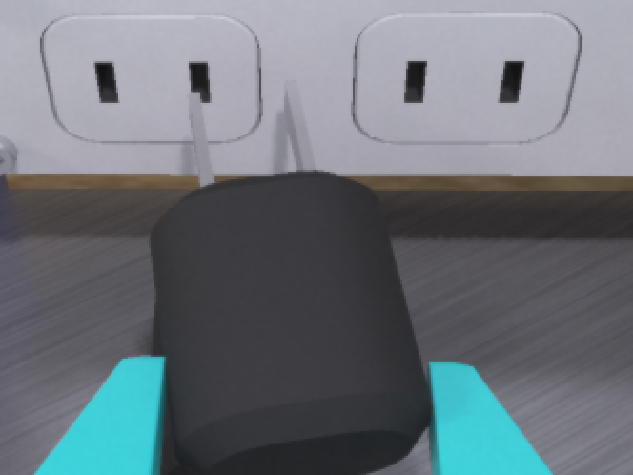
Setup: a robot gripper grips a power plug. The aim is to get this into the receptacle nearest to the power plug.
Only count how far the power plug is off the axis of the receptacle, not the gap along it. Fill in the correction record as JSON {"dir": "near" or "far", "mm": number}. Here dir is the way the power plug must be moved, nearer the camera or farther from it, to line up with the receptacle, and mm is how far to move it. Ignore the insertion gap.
{"dir": "far", "mm": 2.2}
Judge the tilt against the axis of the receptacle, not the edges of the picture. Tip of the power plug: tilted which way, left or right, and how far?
12° to the left
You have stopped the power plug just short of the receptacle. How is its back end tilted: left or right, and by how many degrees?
Right, 12°
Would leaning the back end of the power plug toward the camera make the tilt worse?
No
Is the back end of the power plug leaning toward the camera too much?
No
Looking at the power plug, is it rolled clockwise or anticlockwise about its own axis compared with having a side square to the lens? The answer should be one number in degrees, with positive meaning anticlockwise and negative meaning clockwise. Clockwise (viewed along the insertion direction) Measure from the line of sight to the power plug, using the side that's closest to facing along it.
-6
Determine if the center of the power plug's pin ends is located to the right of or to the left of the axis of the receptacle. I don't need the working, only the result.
Right
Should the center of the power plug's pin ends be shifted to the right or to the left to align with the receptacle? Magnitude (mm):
12.1 mm left
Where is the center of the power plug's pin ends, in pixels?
[242, 99]
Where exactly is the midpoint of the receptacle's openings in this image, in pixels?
[153, 82]
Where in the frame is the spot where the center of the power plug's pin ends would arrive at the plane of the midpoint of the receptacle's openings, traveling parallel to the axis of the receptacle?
[243, 79]
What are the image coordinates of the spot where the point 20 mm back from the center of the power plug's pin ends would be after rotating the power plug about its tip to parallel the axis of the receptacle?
[235, 211]
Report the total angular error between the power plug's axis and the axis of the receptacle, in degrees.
15
